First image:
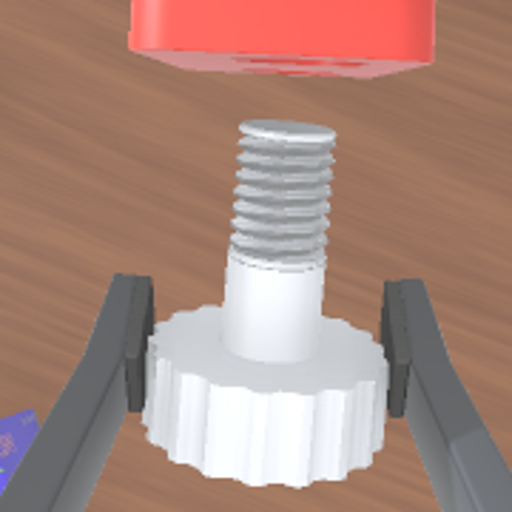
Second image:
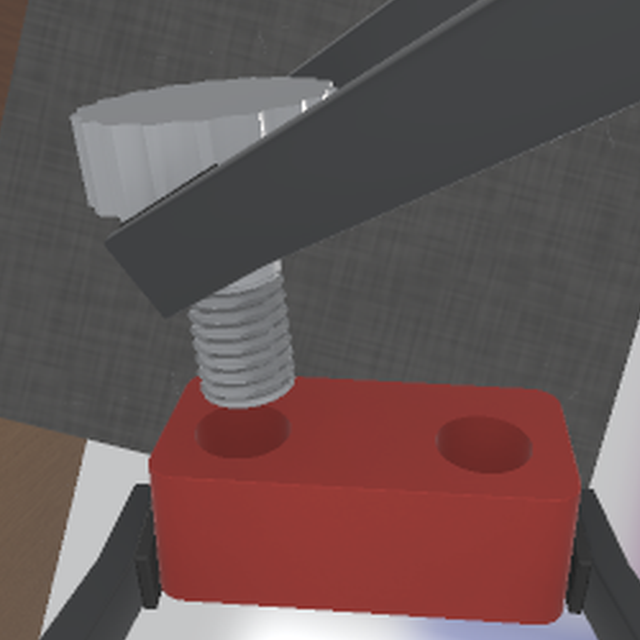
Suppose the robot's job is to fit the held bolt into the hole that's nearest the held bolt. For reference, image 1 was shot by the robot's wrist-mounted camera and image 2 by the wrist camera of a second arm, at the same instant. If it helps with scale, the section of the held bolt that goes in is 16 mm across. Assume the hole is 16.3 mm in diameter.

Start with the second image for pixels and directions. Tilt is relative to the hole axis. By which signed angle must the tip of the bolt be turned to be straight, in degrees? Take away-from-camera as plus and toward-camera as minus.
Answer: +4°

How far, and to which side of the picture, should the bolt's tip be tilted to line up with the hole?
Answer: 5° to the left

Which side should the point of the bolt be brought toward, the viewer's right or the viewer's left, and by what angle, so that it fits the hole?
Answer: The viewer's left, 5°

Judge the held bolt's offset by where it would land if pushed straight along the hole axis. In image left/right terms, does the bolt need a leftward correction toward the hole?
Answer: Yes

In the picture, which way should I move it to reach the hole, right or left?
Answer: left
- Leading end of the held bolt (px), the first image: [288, 126]
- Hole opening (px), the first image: [292, 72]
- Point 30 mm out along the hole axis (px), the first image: [284, 262]
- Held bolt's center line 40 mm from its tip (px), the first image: [266, 375]
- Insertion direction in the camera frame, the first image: [0.04, -1.00, 0.07]
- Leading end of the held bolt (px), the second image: [249, 385]
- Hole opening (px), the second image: [243, 429]
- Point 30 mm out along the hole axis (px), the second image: [235, 268]
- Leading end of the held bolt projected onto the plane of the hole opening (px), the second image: [251, 429]
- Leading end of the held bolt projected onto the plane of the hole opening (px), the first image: [290, 72]

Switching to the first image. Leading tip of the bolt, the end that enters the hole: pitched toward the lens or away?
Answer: Toward the lens

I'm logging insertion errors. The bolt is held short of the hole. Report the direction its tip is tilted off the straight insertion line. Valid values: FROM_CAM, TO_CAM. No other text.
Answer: TO_CAM
